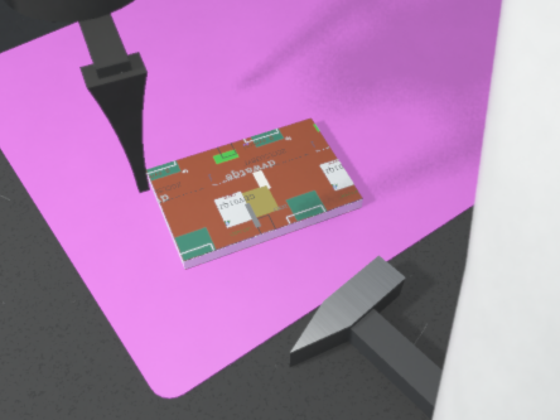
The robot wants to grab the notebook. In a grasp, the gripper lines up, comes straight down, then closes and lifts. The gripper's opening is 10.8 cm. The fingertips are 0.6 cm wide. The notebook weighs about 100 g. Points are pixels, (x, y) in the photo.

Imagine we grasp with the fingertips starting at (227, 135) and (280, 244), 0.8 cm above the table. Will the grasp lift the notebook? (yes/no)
yes
